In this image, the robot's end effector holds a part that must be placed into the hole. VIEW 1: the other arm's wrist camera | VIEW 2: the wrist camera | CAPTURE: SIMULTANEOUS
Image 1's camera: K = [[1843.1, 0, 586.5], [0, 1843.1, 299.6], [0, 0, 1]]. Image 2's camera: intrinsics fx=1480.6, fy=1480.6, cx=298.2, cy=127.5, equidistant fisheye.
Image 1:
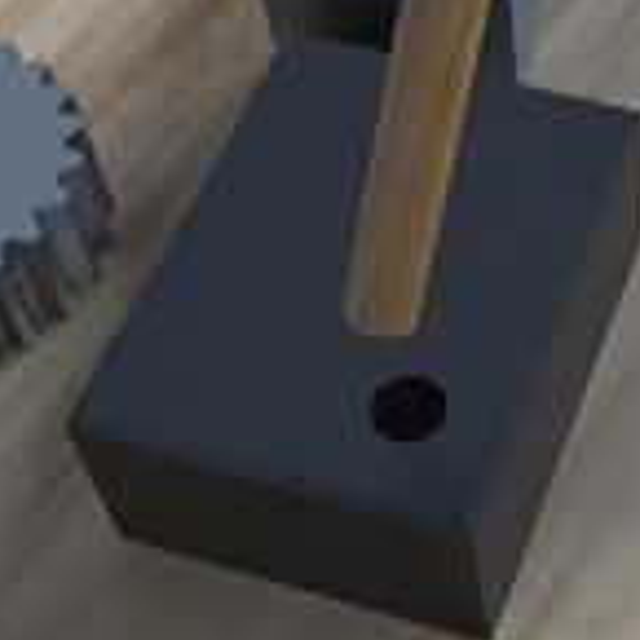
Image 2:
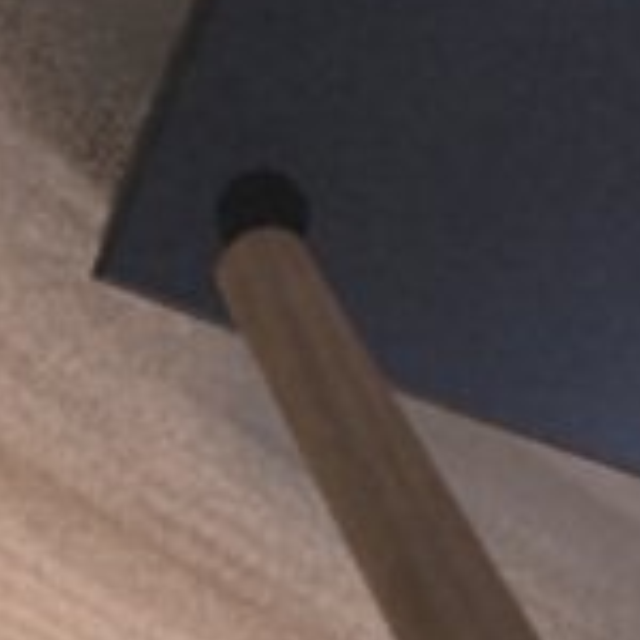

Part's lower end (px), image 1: (380, 313)
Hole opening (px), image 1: (408, 408)
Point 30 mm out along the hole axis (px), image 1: (368, 207)
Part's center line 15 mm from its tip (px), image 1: (409, 170)
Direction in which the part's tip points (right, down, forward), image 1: [-0.22, 0.76, 0.61]
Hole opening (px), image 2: (262, 215)
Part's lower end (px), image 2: (262, 268)
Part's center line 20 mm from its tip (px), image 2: (364, 456)
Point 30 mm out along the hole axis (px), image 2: (280, 349)
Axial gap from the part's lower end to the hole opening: 16.2 mm
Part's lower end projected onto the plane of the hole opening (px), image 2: (255, 207)
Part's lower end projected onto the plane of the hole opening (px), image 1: (401, 414)
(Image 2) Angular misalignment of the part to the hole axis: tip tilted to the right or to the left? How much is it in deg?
14° left
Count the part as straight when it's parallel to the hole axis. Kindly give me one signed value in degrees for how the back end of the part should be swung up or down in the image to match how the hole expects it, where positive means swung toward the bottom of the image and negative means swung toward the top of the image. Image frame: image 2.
-16°
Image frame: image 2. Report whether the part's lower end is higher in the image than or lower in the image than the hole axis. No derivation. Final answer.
Higher
